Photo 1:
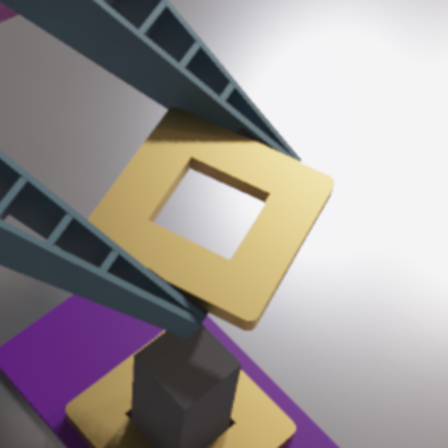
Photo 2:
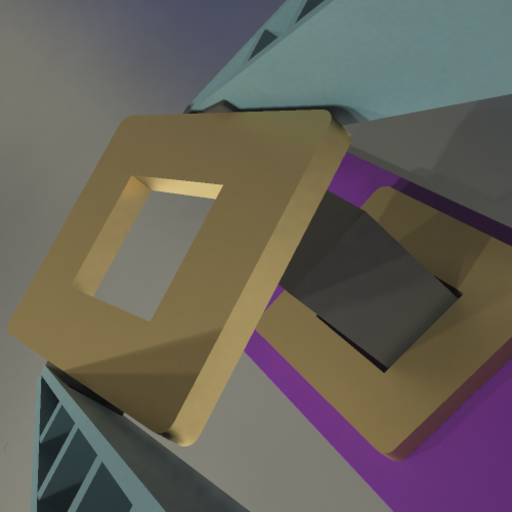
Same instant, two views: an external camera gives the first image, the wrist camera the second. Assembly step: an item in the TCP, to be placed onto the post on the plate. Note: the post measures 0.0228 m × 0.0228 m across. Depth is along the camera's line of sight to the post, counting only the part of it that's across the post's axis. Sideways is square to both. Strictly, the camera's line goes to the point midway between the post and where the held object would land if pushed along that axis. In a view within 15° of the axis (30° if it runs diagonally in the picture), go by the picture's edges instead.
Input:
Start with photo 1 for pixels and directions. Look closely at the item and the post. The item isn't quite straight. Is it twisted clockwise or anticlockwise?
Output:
anticlockwise
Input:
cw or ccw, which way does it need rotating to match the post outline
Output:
cw
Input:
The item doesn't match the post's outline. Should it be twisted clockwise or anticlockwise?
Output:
clockwise
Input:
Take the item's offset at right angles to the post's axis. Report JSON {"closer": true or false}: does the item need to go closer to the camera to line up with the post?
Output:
{"closer": true}
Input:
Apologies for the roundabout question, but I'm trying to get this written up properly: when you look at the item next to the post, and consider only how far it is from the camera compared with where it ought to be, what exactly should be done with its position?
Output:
Move it closer to the camera
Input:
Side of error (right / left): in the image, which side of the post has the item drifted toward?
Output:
Right
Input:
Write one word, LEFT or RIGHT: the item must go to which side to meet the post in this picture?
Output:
LEFT
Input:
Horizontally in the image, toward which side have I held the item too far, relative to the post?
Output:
The right.
